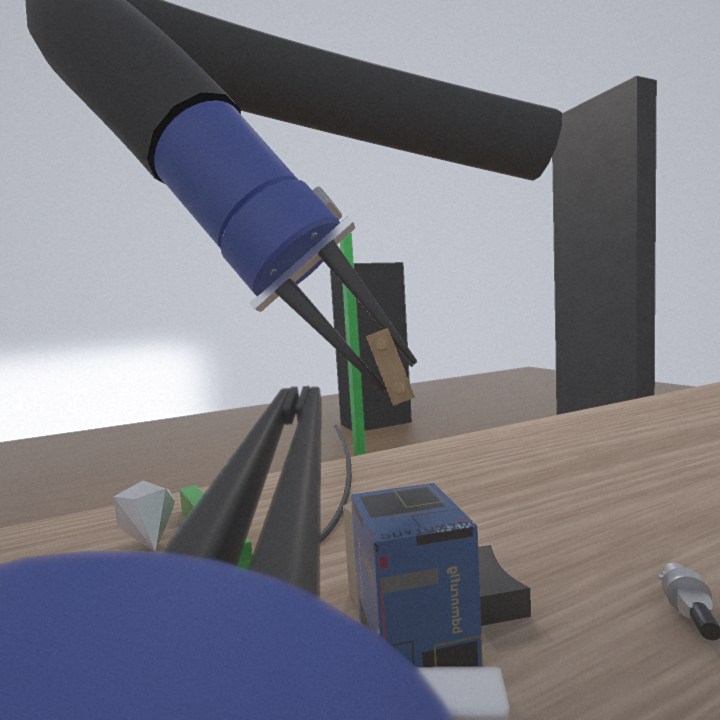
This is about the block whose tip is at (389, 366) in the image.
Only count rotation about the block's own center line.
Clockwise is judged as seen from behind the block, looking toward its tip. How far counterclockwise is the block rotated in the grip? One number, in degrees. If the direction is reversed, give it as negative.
19
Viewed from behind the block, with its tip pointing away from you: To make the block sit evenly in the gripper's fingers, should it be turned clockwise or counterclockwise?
Clockwise
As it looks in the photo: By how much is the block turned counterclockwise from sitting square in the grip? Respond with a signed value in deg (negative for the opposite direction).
-19
